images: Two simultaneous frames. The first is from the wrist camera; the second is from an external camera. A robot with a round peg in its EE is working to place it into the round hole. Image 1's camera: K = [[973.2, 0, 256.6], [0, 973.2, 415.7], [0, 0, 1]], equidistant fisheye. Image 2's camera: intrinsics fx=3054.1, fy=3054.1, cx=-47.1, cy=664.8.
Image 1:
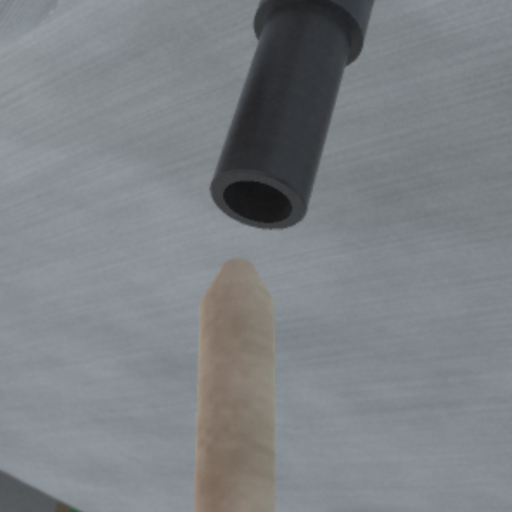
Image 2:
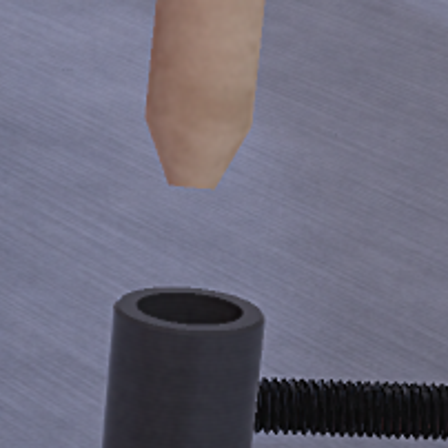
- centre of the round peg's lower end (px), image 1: (238, 266)
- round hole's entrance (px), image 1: (257, 202)
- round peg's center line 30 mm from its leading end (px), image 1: (235, 467)
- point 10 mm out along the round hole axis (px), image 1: (241, 258)
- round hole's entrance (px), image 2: (189, 308)
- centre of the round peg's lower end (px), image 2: (191, 186)
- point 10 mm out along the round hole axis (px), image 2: (199, 208)
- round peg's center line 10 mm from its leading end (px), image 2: (202, 81)
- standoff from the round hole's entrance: 12.0 mm
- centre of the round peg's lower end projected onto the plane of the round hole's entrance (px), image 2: (180, 307)
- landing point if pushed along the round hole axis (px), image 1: (258, 198)

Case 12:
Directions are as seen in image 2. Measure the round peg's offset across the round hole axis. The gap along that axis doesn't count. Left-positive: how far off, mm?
0.9 mm

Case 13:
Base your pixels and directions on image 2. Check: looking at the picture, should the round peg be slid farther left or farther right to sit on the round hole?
Farther right

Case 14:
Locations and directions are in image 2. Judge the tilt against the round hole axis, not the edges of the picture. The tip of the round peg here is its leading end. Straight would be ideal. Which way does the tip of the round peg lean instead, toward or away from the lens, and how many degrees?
Toward the lens, 13.4°

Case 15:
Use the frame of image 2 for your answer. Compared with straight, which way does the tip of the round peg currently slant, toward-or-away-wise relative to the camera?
Toward the camera

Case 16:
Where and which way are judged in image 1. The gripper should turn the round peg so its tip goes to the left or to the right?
So the tip goes to the right.

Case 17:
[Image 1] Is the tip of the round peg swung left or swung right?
It's swung left.
